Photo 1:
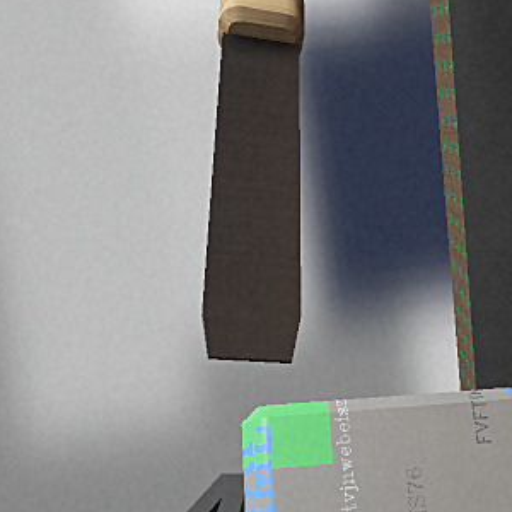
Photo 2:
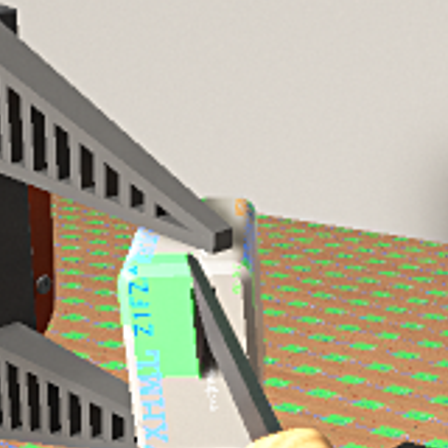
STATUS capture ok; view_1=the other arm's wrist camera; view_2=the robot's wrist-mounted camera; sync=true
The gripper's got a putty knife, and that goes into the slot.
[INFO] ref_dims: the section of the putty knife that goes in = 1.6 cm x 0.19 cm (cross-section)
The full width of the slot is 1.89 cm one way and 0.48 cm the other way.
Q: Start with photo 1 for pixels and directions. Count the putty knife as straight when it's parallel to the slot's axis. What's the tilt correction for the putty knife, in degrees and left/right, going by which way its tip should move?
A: 3° right
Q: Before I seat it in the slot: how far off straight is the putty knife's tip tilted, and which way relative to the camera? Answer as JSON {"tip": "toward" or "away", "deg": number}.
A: {"tip": "toward", "deg": 12}
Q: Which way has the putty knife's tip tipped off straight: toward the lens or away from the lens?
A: Toward the lens, by 12°.
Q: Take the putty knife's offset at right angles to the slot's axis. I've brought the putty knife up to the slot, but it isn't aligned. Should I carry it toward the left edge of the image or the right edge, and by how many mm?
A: The right edge, 12.7 mm
